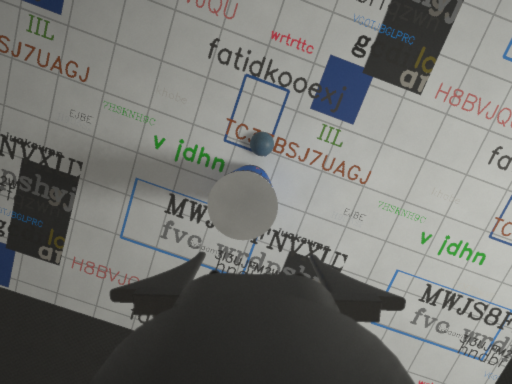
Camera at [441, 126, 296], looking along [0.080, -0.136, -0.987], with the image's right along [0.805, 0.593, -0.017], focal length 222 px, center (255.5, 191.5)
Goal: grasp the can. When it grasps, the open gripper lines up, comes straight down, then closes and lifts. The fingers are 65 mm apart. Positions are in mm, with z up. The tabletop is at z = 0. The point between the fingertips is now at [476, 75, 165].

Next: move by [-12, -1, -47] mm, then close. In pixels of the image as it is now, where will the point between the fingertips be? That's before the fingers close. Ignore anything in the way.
[245, 224]

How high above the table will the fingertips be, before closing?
118 mm

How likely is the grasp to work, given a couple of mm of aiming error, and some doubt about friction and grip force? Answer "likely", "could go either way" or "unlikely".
unlikely
